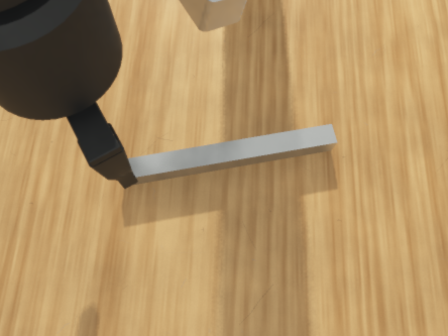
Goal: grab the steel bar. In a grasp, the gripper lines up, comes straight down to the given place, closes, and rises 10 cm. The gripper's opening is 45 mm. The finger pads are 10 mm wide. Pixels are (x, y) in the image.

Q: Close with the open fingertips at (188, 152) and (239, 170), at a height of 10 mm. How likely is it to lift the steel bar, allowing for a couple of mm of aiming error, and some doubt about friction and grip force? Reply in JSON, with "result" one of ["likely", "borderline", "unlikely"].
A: {"result": "unlikely"}
